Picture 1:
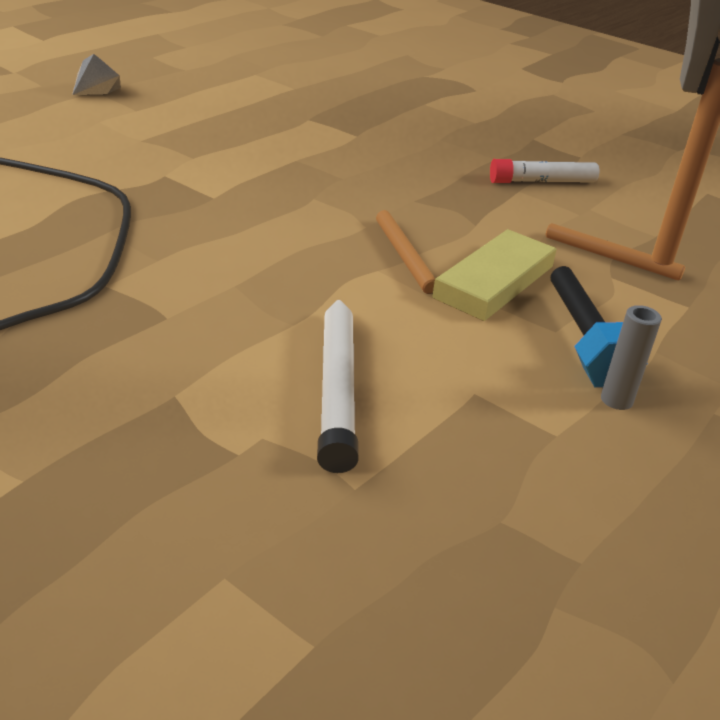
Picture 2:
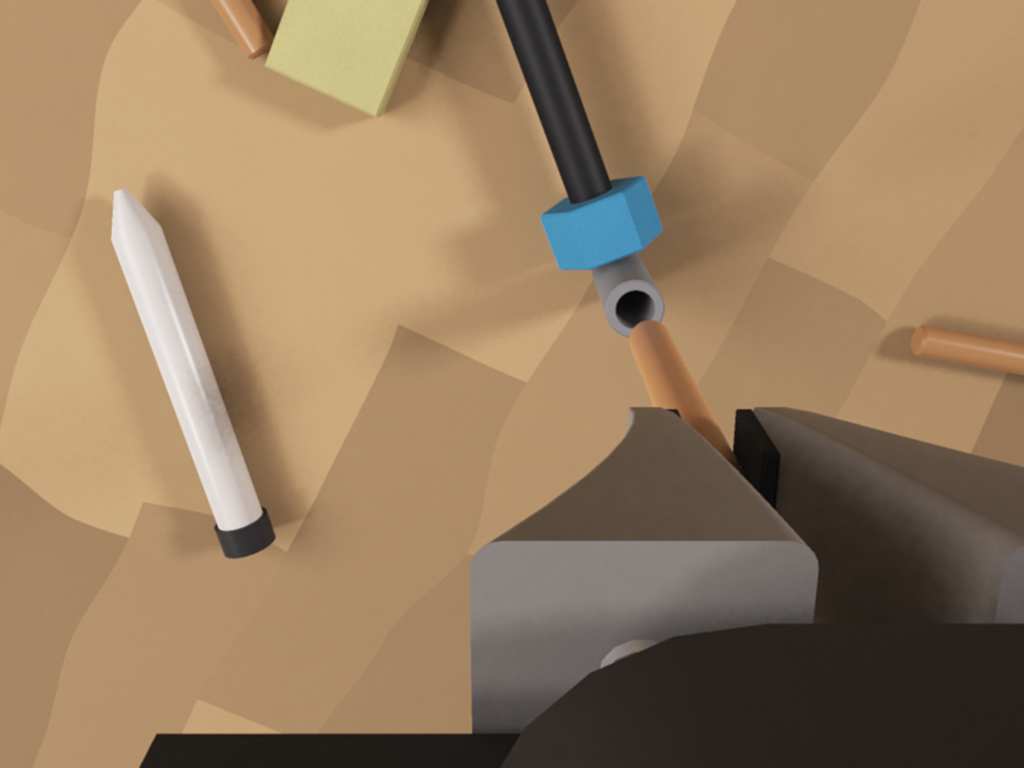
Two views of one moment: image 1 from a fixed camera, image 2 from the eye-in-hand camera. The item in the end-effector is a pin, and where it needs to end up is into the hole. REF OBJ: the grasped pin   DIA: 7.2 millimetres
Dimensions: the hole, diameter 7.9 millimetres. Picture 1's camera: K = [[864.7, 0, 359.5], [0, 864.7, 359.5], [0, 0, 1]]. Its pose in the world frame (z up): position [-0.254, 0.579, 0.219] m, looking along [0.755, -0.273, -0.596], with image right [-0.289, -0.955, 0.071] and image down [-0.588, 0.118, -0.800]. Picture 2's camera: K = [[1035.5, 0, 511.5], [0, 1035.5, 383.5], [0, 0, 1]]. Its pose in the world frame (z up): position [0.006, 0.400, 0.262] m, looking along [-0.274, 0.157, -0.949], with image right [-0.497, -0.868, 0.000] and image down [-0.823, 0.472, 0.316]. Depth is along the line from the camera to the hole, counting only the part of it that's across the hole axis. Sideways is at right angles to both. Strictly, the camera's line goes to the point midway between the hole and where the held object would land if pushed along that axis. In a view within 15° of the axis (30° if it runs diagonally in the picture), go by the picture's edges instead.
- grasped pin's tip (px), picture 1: (661, 261)
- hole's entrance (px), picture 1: (644, 314)
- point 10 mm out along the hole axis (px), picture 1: (652, 289)
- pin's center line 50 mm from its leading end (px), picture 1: (709, 112)
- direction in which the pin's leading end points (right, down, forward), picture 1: [-0.07, 0.80, 0.60]
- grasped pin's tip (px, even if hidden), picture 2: (649, 338)
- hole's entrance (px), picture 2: (635, 309)
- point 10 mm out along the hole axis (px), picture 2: (641, 322)
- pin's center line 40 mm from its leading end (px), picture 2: (684, 416)
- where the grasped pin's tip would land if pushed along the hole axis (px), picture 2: (635, 309)
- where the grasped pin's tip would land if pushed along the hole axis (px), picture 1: (644, 314)

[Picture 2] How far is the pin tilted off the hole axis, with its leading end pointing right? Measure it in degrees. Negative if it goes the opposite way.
0

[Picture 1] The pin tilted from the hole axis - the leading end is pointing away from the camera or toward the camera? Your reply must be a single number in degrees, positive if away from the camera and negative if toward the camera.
0
